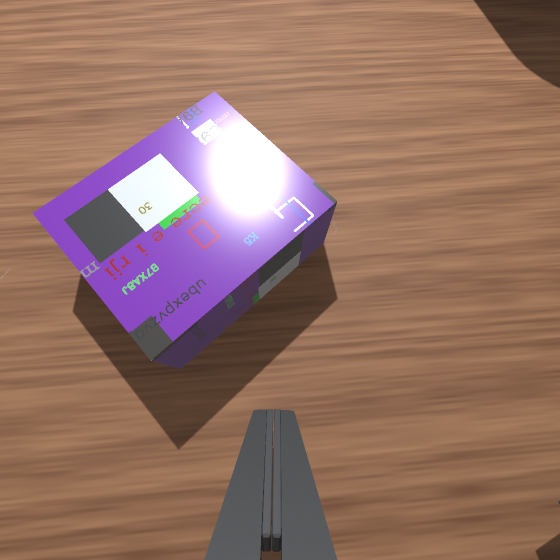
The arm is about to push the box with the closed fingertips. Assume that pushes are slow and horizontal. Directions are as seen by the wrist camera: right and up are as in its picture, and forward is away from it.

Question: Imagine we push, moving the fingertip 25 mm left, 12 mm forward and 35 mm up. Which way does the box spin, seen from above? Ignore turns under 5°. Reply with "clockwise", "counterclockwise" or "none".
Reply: clockwise

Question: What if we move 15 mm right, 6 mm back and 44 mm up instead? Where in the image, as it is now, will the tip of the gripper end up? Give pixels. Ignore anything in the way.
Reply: (328, 262)

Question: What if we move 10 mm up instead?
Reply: (273, 380)

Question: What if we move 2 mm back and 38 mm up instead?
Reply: (273, 284)

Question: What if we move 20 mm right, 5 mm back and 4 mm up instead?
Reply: (347, 407)
